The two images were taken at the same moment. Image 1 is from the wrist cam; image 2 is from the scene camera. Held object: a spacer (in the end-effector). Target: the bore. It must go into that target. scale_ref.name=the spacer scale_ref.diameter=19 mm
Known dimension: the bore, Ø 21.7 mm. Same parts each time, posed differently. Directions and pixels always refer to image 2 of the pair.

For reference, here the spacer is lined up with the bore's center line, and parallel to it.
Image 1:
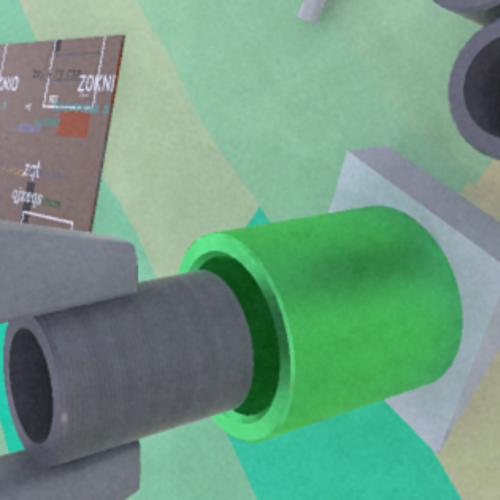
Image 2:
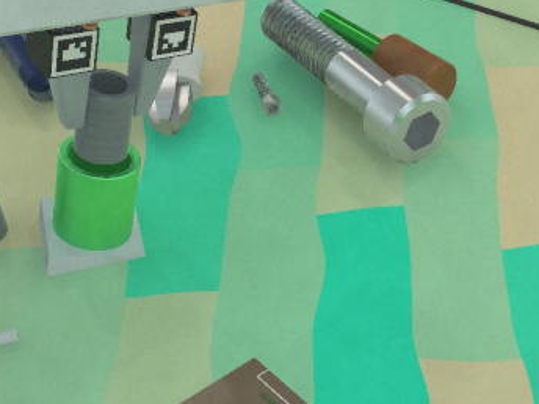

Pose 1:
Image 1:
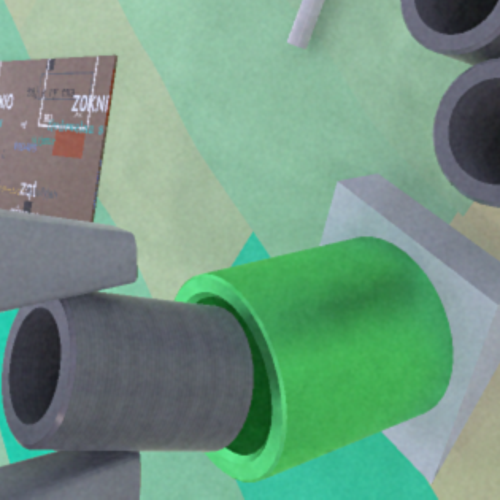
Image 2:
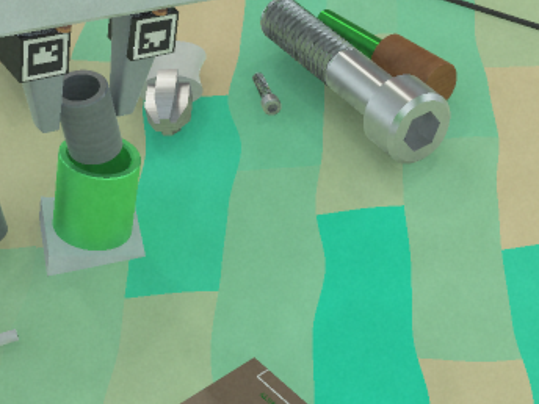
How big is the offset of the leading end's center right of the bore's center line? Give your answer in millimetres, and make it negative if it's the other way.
-1.9
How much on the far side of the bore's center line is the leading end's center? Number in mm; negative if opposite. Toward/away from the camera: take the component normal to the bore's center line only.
0.7
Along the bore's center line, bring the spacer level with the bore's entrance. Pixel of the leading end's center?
(94, 152)

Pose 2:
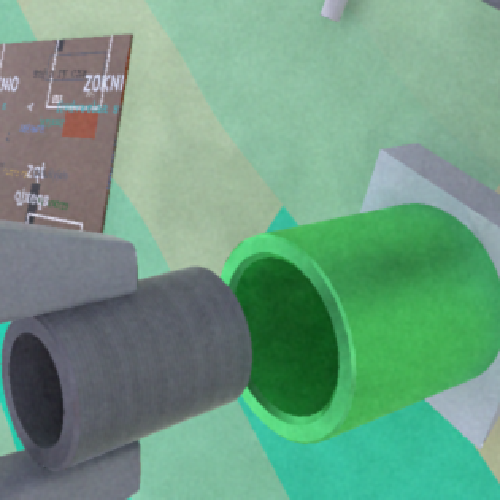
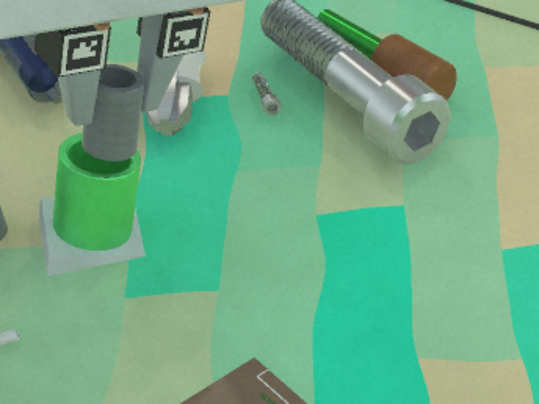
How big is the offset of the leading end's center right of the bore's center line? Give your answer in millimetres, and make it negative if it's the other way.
2.9
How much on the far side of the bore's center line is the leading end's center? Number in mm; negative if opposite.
-5.3
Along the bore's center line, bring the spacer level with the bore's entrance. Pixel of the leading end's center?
(107, 164)

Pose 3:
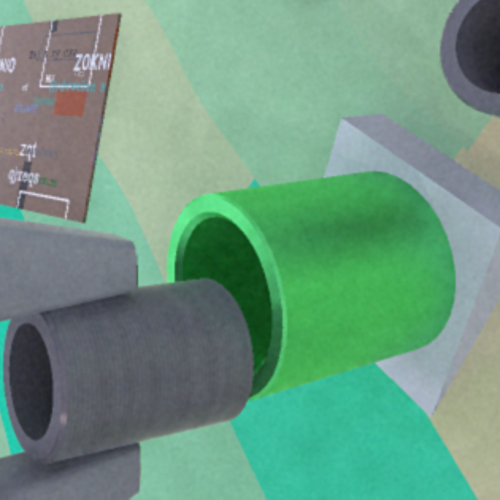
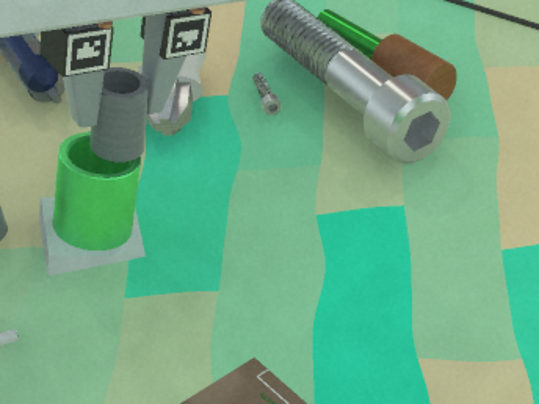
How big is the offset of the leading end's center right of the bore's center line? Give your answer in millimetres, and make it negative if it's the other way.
5.6
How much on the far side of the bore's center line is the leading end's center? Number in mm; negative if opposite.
4.3
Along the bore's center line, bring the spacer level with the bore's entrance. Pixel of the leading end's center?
(117, 149)

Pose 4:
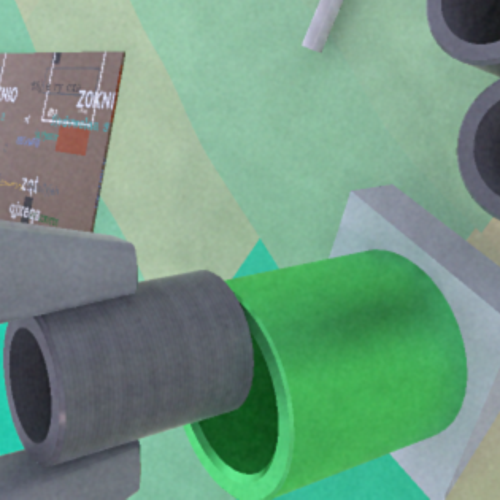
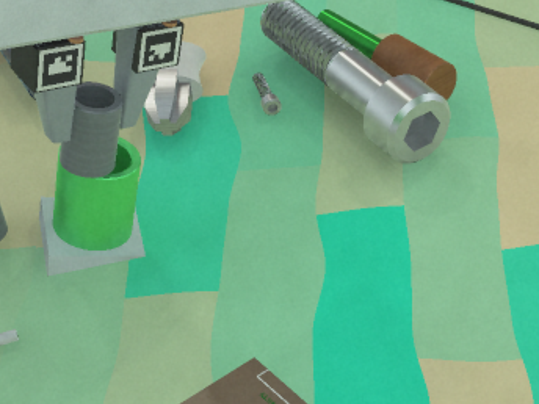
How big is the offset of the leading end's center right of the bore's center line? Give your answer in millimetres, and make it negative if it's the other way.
-4.1
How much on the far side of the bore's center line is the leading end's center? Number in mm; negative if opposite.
-5.4
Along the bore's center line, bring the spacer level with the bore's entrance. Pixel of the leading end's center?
(87, 161)

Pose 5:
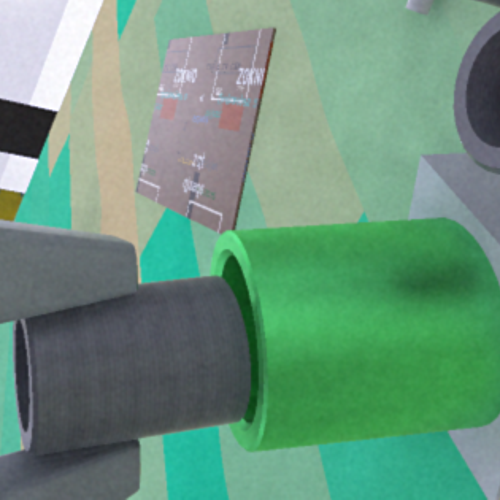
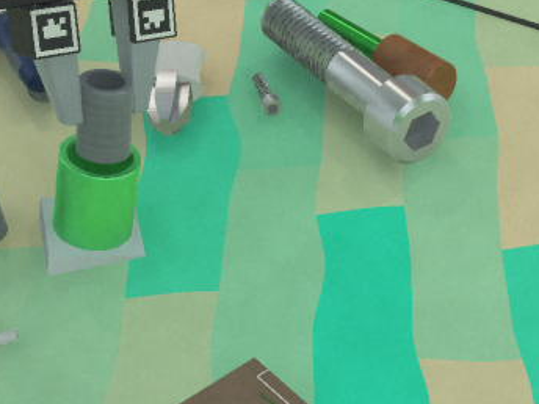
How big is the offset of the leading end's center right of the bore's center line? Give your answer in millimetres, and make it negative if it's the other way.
0.9
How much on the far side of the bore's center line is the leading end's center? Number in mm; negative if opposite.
0.8
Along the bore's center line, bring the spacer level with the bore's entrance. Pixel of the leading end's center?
(102, 153)
